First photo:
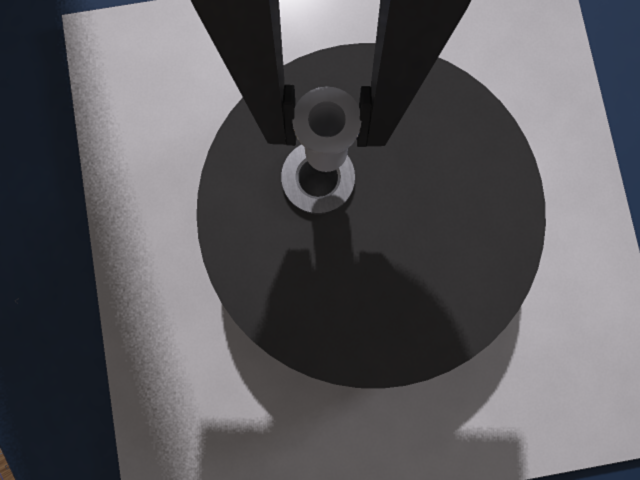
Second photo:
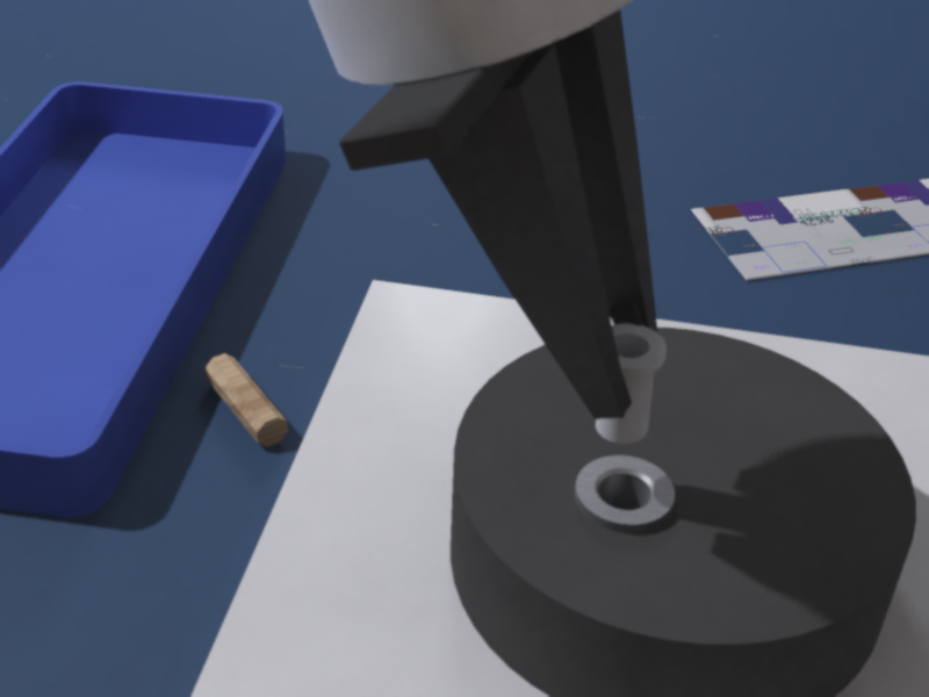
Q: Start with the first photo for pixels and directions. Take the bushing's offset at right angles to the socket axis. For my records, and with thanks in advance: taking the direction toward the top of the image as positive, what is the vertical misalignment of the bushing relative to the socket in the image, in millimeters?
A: +3 mm
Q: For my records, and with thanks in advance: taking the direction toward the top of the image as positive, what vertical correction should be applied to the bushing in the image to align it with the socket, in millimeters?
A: -3 mm
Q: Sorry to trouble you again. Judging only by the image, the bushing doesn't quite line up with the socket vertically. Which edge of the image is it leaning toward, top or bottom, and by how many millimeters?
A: Top, 3 mm
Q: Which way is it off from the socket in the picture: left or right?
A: Right
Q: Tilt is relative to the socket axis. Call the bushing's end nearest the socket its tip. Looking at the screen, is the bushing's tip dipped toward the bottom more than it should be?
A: Yes
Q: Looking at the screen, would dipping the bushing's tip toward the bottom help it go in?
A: No
